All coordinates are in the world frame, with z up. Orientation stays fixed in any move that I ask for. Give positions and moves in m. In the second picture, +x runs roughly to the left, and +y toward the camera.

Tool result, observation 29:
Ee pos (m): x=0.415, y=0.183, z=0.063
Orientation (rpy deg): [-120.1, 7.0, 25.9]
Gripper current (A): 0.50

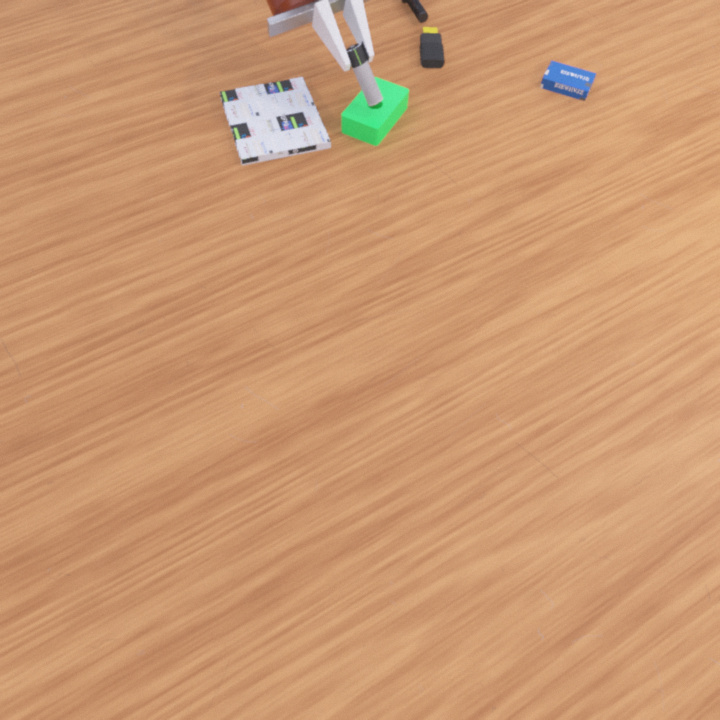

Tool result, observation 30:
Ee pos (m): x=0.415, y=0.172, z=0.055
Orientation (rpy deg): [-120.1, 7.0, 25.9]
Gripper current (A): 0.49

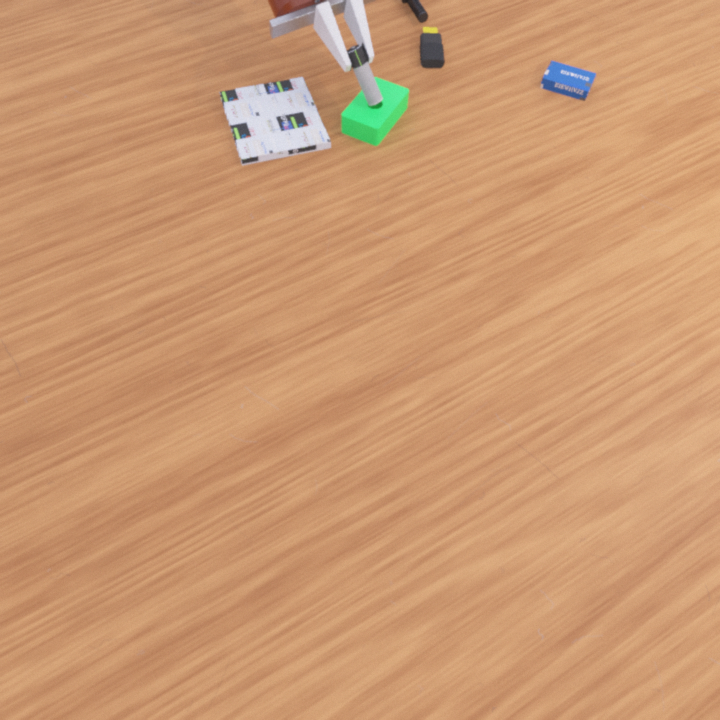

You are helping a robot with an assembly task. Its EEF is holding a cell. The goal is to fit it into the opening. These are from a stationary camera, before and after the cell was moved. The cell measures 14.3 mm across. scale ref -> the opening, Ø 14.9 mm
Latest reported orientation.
[-120.1, 7.0, 25.9]
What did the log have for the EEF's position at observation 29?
x=0.415, y=0.183, z=0.063
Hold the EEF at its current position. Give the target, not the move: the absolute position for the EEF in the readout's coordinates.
x=0.415, y=0.172, z=0.055
